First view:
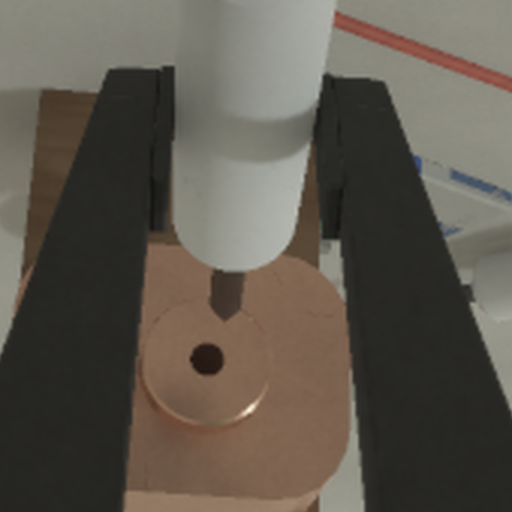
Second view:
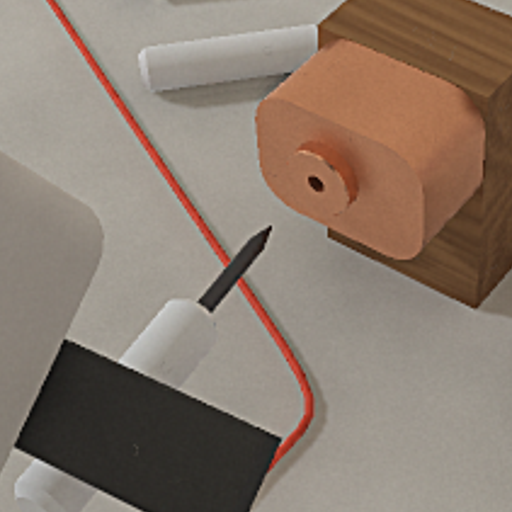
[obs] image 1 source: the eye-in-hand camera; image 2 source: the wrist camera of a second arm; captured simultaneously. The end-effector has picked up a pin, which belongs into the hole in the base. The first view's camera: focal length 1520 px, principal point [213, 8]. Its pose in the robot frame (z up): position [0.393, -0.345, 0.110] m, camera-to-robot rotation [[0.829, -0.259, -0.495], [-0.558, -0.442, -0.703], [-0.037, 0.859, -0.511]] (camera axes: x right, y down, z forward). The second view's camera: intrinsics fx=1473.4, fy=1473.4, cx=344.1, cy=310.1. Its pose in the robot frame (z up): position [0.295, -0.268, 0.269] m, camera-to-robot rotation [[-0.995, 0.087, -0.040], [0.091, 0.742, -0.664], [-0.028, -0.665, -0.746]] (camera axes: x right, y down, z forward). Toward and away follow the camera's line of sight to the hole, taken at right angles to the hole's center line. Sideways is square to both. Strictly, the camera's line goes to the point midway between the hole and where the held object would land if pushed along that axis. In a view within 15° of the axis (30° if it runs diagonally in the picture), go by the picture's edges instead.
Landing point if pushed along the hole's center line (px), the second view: [315, 183]
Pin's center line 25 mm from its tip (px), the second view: [204, 307]
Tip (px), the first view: [224, 319]
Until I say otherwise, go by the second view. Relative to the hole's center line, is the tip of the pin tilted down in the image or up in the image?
Up
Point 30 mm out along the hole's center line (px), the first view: [239, 276]
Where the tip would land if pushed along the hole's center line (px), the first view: [208, 360]
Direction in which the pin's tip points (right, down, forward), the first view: [-0.03, 0.54, 0.84]
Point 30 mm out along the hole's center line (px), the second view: [229, 268]
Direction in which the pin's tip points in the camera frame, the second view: [0.50, -0.67, 0.54]
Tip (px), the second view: [271, 226]
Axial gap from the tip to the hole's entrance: 15.8 mm
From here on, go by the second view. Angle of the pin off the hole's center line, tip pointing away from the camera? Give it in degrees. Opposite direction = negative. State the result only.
+1
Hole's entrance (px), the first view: [207, 359]
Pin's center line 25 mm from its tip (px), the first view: [232, 232]
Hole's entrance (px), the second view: [316, 184]
